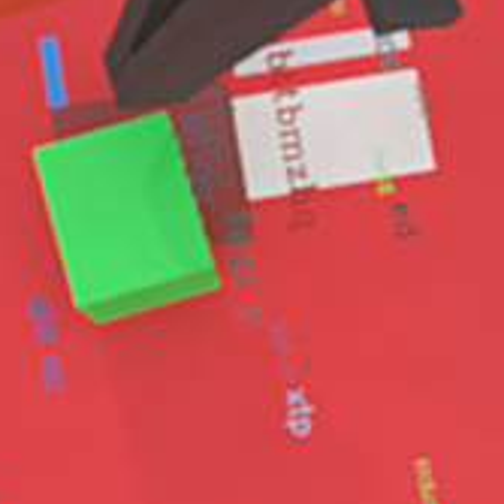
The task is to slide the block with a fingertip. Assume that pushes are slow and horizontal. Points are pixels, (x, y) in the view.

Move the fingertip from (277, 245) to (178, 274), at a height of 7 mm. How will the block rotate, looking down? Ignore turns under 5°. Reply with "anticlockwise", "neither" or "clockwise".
clockwise
